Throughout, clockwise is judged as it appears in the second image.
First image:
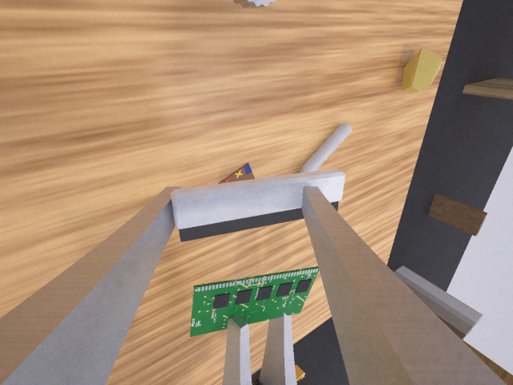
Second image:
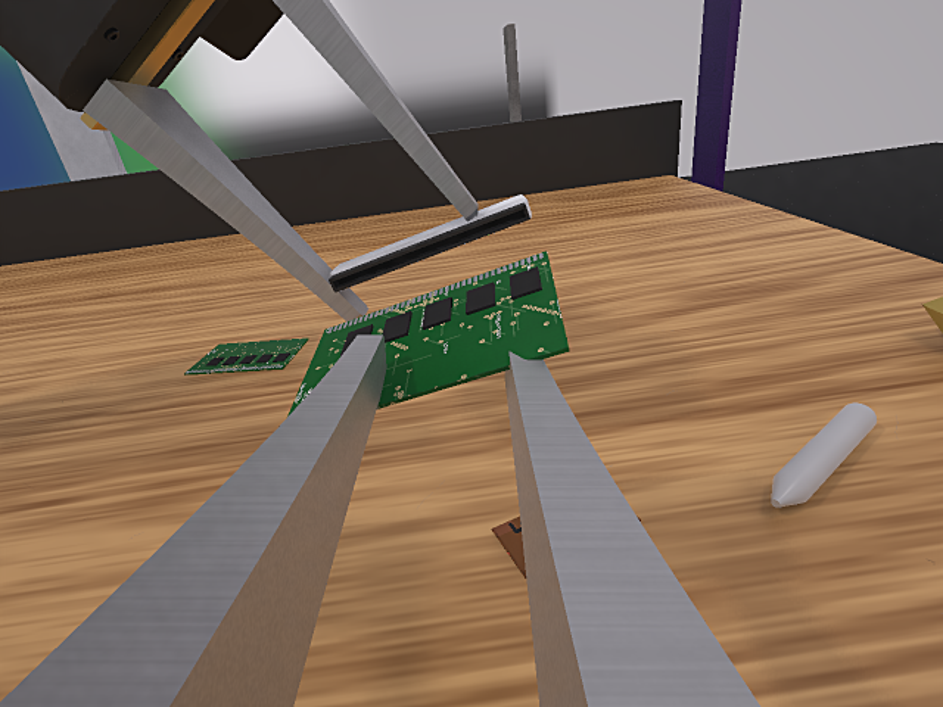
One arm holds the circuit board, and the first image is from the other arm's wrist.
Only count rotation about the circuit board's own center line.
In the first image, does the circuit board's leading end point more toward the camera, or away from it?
Toward

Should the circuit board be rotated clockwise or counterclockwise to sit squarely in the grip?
Clockwise

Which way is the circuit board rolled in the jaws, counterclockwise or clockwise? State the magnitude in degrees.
Counterclockwise, 22.4 degrees
